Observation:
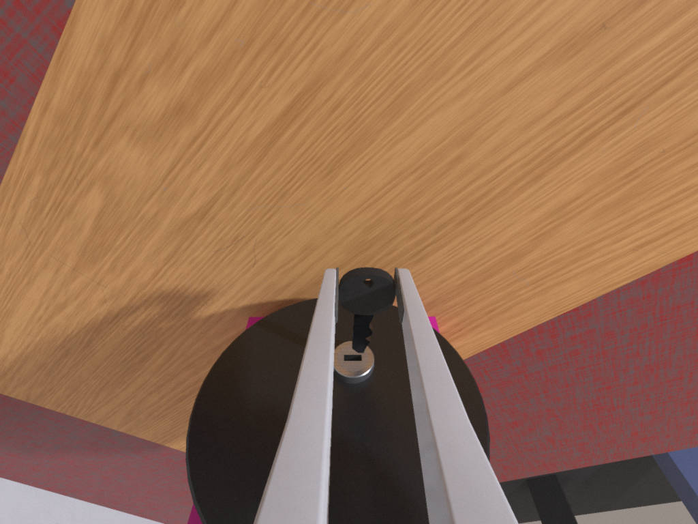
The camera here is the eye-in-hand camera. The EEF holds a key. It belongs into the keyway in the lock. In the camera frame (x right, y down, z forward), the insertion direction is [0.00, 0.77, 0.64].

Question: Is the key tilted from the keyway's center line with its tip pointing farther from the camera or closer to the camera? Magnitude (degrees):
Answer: 0°
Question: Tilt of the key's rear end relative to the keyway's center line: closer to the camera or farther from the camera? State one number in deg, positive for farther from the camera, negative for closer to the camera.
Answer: 0
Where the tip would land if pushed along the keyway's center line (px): (360, 360)
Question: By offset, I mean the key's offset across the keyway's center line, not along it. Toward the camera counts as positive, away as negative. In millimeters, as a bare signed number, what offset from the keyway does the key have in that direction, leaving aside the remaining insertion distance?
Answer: 1.2
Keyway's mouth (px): (352, 357)
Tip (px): (360, 350)
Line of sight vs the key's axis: 36°
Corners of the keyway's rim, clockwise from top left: (343, 354), (361, 354), (361, 360), (343, 360)
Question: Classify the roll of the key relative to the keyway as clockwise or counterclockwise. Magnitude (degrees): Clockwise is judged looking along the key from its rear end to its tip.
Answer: 0°
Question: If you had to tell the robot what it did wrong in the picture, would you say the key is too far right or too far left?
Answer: I'd say it's too far right.
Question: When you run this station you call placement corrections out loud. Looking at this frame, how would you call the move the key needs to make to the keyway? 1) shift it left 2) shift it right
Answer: 1
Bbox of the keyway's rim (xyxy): [343, 354, 361, 360]
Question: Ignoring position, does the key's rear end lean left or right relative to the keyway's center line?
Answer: Right
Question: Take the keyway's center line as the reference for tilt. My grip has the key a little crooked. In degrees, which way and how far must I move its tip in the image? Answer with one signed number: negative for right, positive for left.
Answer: -2°
